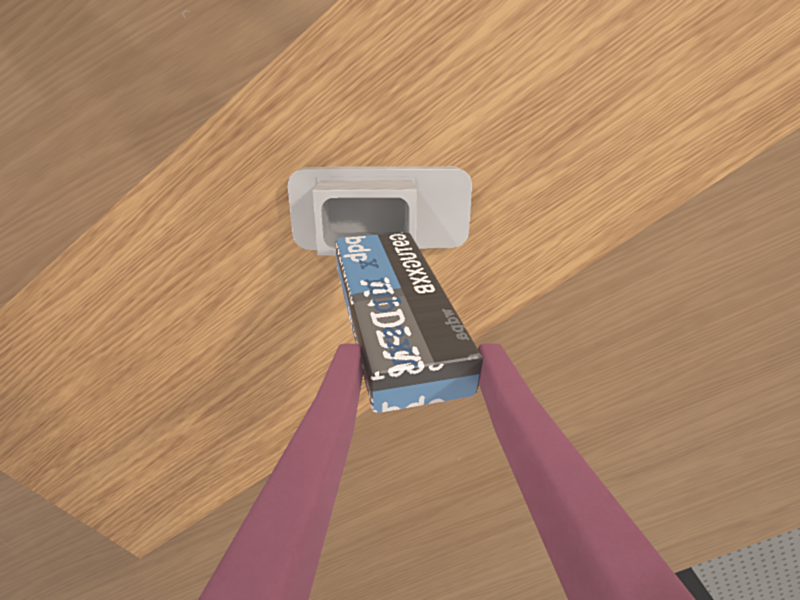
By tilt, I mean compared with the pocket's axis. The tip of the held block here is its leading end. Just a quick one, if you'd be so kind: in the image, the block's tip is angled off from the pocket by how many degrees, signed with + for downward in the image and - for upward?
-12.4°
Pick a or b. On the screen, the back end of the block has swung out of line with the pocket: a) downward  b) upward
a
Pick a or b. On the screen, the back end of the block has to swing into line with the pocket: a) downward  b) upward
b
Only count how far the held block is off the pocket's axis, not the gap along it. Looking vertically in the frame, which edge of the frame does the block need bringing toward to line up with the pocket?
The top edge
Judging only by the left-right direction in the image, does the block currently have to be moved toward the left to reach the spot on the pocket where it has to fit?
Yes
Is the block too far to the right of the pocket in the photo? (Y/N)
Y
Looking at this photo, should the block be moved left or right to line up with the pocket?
It should be moved left.
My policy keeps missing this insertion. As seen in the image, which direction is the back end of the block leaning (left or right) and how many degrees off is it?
Right, 11.1 degrees
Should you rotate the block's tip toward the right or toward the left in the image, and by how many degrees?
Toward the right, 11.1°
